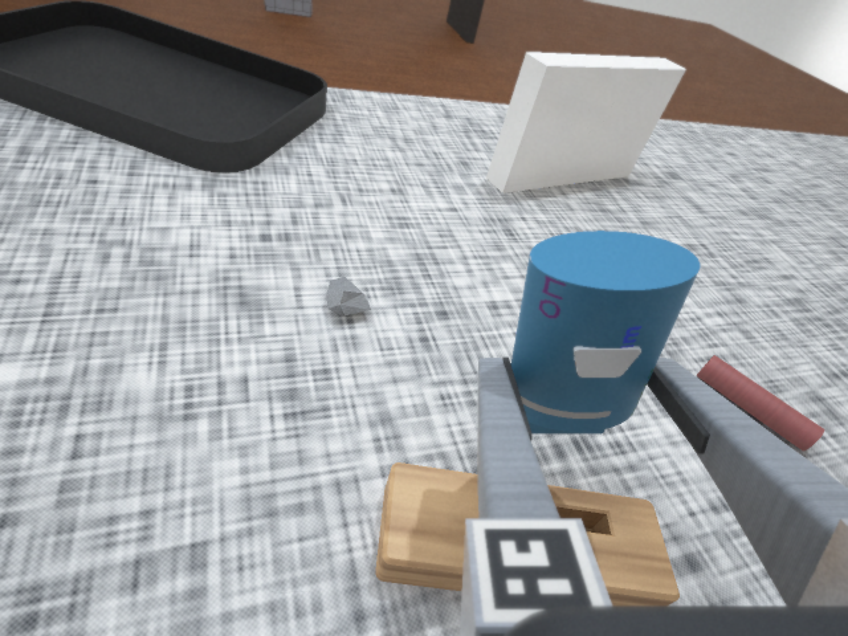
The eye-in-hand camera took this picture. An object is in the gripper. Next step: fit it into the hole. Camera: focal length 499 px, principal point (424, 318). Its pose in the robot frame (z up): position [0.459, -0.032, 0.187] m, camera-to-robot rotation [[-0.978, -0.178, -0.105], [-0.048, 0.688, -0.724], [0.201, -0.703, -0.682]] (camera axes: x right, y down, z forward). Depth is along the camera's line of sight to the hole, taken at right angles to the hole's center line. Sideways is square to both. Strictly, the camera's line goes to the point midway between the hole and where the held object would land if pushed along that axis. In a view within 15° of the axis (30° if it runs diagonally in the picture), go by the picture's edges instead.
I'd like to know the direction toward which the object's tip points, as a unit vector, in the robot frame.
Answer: [-0.20, 0.03, -0.98]
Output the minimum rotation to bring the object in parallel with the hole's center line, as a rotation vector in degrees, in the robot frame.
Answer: [-1, -12, 0]
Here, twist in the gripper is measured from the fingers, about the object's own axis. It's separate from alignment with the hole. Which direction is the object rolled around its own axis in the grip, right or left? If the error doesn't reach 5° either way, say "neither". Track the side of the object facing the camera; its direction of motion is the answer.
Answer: neither
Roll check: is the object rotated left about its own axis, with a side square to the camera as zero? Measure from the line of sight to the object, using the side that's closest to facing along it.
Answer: No
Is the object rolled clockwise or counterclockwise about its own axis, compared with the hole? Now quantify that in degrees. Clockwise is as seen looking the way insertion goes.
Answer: Counterclockwise, 2.6°
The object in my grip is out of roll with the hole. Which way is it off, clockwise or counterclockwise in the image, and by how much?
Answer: Counterclockwise, by 2.6°.
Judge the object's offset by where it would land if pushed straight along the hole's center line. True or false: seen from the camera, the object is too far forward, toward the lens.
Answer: False
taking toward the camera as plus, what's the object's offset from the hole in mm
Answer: -2.5 mm
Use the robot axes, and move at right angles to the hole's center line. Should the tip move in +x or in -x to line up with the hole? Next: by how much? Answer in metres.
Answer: -x, 0.0138 m
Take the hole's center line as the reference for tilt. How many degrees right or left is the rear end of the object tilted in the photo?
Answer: 9.9° left.
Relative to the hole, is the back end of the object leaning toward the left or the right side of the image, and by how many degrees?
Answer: Toward the left side, 9.9 degrees
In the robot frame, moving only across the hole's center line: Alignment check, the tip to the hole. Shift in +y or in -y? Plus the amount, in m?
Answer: +y, 0.0150 m
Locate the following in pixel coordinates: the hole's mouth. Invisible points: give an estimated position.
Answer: (576, 518)
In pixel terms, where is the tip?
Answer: (562, 425)
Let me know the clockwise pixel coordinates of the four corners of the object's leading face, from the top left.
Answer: (524, 416), (595, 416), (601, 433), (527, 433)
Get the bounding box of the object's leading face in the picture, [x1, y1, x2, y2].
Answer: [524, 416, 601, 433]
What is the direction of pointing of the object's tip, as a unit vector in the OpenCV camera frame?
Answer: [0.00, 0.74, 0.67]
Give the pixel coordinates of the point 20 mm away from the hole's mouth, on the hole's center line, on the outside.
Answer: (603, 489)
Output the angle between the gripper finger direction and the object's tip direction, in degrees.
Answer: 73.5°
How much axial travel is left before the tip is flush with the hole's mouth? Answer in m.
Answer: 0.0278 m
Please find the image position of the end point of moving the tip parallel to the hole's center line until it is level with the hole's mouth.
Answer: (530, 470)
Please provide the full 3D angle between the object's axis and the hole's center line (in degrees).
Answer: 11.8°
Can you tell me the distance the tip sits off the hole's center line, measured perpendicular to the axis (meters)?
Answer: 0.0203 m
